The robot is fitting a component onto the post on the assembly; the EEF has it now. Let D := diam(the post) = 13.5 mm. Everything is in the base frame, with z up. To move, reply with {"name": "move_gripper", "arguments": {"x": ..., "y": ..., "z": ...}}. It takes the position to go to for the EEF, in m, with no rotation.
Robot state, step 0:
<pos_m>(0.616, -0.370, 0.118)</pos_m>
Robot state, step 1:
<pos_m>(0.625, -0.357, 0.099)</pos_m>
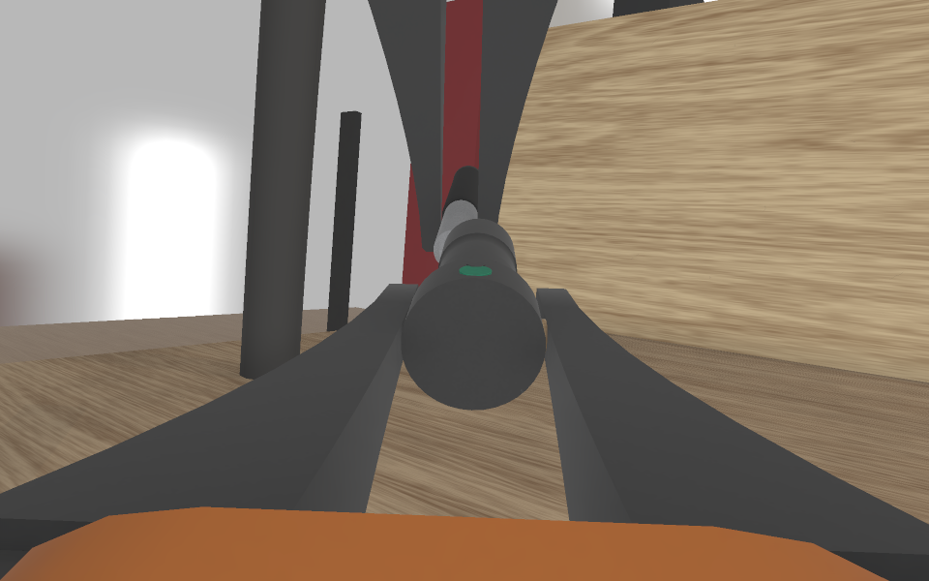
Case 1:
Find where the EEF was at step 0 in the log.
(0.616, -0.370, 0.118)
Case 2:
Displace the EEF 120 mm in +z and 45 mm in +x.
{"name": "move_gripper", "arguments": {"x": 0.670, "y": -0.357, "z": 0.219}}
